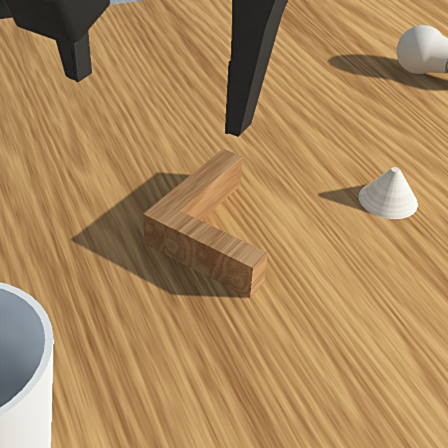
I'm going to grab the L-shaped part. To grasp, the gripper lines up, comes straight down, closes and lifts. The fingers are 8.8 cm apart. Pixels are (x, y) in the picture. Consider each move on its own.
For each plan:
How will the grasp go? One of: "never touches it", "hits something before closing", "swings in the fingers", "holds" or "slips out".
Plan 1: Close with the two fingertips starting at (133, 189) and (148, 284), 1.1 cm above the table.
slips out
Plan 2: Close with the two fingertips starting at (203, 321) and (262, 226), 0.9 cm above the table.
holds
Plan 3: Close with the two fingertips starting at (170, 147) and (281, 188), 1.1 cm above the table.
holds
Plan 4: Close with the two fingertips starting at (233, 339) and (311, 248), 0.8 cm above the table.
never touches it
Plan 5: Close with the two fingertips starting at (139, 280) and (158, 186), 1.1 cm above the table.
slips out
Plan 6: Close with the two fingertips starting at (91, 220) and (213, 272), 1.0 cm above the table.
hits something before closing
